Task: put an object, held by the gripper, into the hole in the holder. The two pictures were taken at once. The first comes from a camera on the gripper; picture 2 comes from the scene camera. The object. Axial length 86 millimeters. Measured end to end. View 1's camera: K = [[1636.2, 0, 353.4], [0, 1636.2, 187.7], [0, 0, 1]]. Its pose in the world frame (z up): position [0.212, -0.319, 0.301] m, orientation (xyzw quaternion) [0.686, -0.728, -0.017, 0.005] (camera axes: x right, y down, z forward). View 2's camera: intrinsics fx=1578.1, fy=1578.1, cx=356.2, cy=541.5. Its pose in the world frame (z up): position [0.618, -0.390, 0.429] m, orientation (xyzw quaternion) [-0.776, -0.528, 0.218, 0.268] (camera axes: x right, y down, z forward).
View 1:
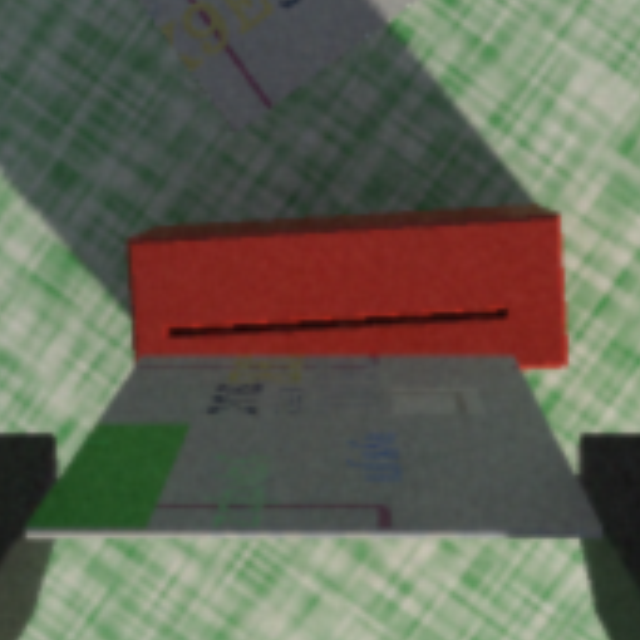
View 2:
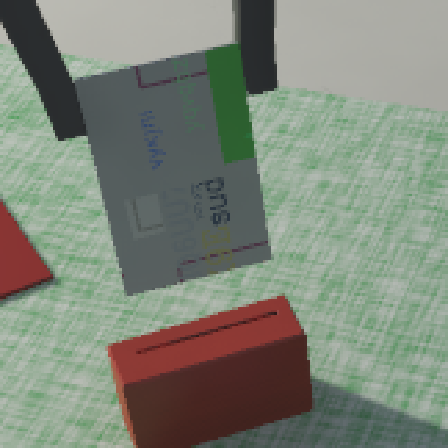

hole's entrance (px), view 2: (208, 332)

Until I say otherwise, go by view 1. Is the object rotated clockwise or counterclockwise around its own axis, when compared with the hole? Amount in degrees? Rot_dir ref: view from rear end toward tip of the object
clockwise, 3°

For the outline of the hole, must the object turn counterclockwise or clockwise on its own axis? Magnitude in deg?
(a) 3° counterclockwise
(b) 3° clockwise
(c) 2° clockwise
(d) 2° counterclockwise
a

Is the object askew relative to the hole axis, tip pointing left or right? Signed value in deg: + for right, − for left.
-1

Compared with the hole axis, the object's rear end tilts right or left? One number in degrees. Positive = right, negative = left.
1

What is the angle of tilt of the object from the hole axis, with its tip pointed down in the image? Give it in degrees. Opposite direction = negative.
-3

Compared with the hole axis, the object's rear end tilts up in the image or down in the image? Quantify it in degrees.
down, 3°
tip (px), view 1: (328, 357)

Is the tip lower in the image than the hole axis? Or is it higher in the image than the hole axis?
lower
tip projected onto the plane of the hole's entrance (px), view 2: (208, 327)
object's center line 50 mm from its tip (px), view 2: (175, 157)
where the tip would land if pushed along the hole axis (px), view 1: (332, 337)
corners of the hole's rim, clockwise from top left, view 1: (173, 328), (499, 309), (499, 317), (173, 336)
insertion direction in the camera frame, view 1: [0.02, -0.03, 1.00]
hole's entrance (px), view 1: (336, 323)
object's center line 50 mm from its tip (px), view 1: (321, 441)
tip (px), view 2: (199, 277)
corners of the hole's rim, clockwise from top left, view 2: (139, 350), (274, 311), (275, 313), (140, 352)
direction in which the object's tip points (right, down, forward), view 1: [0.00, -0.09, 1.00]
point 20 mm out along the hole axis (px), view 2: (201, 290)
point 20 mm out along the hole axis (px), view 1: (332, 338)
